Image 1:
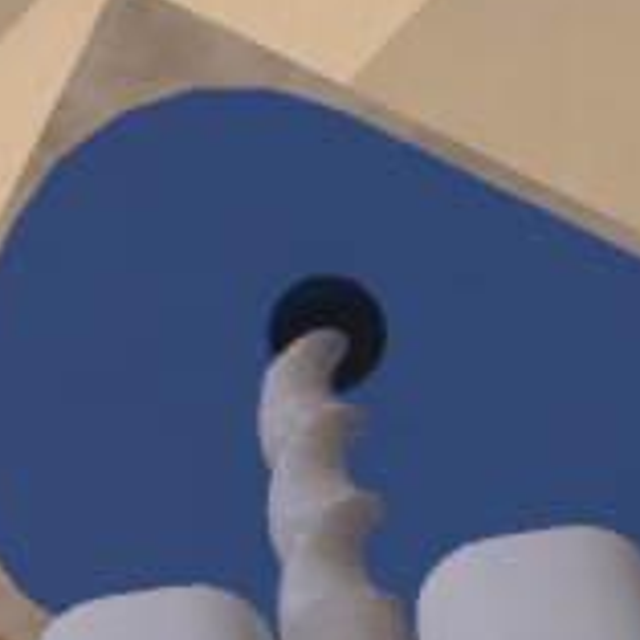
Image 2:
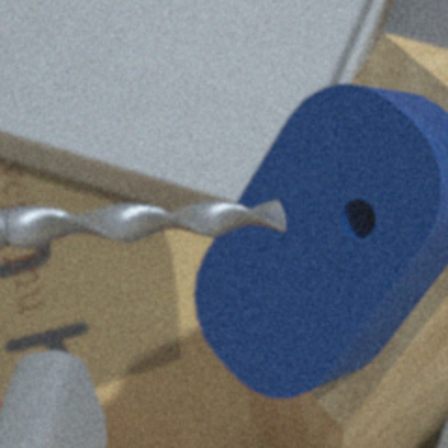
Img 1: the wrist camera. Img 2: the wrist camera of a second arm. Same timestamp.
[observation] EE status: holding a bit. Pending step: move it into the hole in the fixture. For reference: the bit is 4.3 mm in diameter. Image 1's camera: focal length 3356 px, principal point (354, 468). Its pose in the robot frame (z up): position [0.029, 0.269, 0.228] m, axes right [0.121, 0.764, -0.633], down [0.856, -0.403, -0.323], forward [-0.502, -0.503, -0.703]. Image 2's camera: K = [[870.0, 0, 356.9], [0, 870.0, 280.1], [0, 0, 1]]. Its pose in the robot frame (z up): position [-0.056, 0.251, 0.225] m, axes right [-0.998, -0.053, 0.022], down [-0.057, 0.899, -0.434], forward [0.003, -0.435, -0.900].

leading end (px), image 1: (304, 364)
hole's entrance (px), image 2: (358, 219)
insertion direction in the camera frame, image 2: [0.50, -0.12, 0.86]
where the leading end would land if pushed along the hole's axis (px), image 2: (345, 209)
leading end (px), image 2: (279, 216)
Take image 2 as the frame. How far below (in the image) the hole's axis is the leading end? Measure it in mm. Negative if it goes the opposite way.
-1
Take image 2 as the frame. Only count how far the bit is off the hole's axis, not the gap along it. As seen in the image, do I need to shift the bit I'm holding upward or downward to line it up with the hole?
downward
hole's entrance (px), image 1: (327, 334)
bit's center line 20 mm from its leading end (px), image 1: (327, 517)
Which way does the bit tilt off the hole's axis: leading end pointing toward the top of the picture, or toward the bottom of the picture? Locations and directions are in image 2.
down
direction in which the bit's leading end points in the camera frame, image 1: [-0.06, -0.31, 0.95]
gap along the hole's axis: 16 mm
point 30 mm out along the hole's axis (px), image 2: (220, 235)
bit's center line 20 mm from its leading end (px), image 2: (129, 223)
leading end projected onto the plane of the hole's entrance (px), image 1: (310, 380)
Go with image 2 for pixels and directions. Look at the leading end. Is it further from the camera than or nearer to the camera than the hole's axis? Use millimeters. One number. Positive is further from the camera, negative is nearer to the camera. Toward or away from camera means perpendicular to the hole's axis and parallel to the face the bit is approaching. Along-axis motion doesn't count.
2
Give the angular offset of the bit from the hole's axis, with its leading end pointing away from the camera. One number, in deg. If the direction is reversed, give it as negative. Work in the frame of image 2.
-18.9
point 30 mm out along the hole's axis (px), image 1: (318, 289)
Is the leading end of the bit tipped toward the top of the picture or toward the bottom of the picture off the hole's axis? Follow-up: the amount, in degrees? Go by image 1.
18.8° up
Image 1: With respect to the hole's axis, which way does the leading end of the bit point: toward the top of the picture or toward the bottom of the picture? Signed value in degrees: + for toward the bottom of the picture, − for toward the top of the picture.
-18.8
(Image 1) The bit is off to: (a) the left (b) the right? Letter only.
a
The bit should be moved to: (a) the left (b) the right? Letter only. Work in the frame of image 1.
b
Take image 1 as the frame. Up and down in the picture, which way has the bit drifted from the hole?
Down
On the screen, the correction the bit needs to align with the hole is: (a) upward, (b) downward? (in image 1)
(a) upward
